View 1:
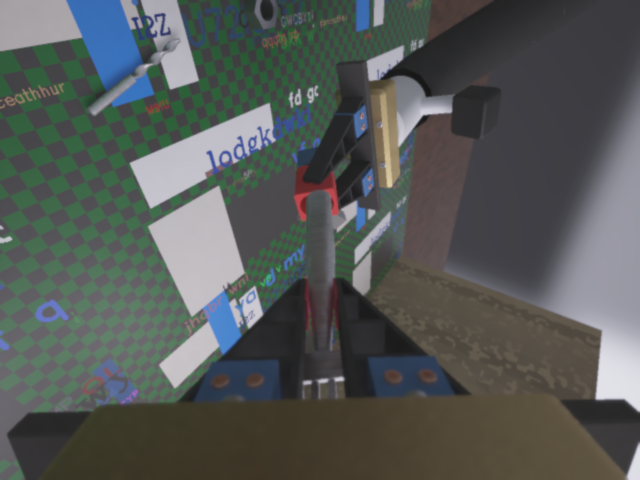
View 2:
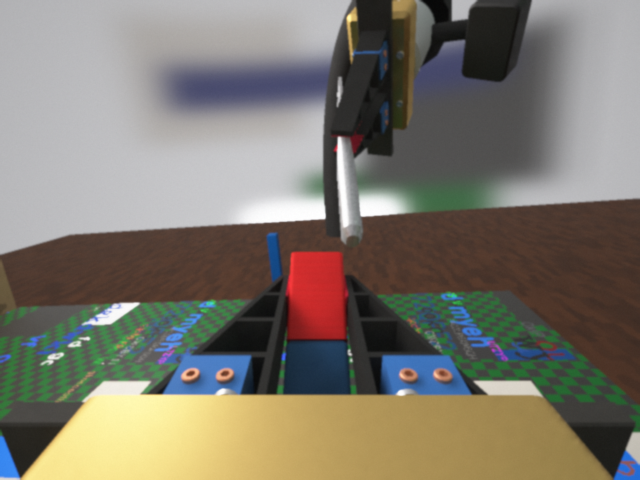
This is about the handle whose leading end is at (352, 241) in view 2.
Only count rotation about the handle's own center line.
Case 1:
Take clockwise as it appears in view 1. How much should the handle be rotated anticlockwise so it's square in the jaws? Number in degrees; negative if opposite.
-9.9
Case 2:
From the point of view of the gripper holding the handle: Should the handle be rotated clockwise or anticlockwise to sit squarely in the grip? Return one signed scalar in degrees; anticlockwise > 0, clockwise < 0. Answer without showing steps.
-9.9
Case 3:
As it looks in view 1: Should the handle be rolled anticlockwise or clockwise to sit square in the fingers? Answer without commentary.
Clockwise
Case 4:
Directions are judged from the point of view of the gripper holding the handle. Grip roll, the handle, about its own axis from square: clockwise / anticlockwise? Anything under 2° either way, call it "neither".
Anticlockwise
